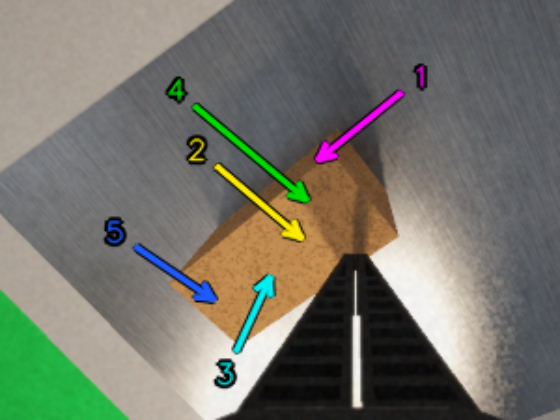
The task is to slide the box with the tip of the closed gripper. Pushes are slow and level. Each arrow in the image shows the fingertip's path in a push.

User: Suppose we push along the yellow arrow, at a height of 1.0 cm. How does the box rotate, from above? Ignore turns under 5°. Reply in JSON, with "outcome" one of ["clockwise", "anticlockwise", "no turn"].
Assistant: {"outcome": "anticlockwise"}
